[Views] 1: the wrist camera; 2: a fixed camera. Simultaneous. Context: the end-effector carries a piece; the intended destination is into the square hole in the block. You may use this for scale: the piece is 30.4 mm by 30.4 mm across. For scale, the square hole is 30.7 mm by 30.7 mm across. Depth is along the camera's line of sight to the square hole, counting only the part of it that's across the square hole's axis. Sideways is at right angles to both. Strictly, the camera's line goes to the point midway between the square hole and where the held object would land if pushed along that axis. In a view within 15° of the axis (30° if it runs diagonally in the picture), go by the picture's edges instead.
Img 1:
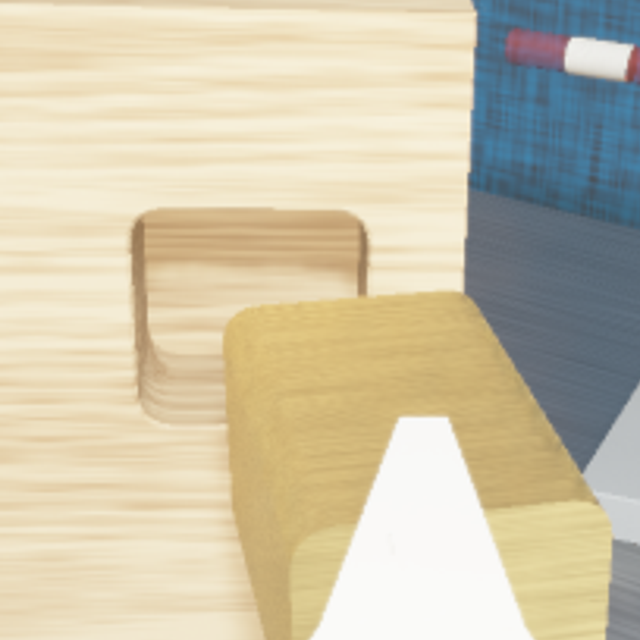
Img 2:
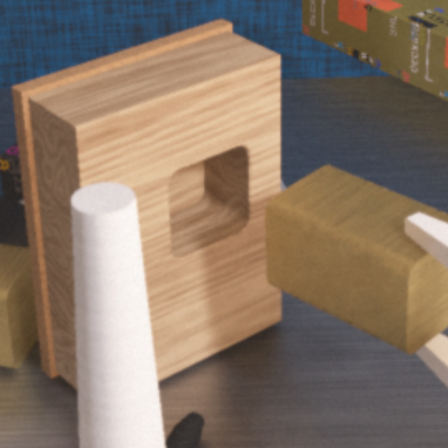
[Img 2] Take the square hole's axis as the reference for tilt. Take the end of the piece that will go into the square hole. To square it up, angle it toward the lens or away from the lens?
Away from the lens
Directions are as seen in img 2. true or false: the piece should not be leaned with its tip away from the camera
false
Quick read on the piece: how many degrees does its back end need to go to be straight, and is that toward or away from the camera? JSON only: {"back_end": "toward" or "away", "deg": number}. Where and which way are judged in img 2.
{"back_end": "toward", "deg": 6}
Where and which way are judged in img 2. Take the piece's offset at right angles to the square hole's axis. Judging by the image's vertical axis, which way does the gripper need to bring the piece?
Down
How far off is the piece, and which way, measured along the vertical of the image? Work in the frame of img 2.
8 mm toward the top
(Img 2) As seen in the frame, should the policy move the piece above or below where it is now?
Below
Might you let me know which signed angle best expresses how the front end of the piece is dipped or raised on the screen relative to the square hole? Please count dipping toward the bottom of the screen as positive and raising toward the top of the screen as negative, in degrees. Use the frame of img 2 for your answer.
+5°
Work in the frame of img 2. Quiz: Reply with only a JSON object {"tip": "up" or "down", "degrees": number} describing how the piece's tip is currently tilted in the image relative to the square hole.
{"tip": "down", "degrees": 5}
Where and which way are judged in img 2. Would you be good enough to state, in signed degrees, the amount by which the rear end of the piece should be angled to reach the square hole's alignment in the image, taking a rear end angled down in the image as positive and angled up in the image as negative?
+5°
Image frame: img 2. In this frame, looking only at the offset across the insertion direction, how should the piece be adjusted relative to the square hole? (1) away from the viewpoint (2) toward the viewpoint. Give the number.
2
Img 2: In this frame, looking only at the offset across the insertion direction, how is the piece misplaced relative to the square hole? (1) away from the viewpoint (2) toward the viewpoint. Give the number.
1
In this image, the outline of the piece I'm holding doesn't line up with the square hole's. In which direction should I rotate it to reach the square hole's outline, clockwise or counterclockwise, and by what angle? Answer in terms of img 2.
Clockwise, 2°.
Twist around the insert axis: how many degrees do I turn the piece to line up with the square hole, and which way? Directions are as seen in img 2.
2°, clockwise
